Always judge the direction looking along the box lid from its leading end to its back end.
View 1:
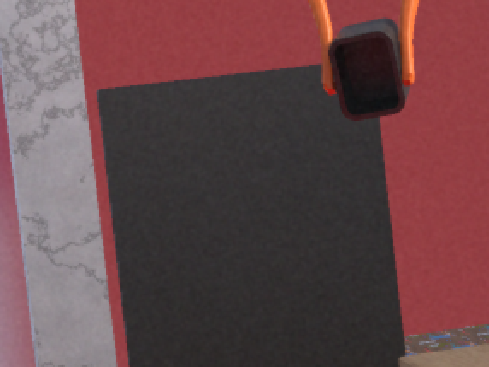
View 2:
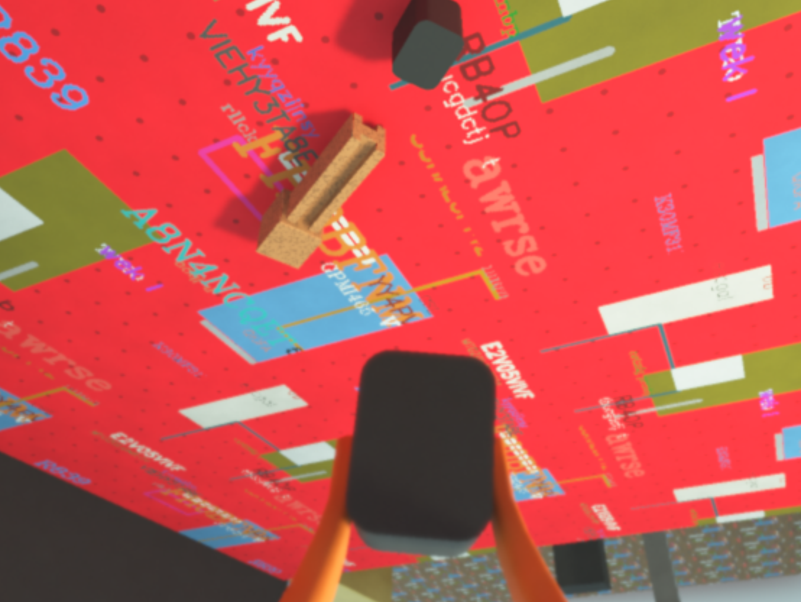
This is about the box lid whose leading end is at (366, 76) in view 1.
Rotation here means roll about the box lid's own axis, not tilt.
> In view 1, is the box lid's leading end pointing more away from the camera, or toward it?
toward

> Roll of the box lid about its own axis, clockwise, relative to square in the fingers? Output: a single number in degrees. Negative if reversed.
-5
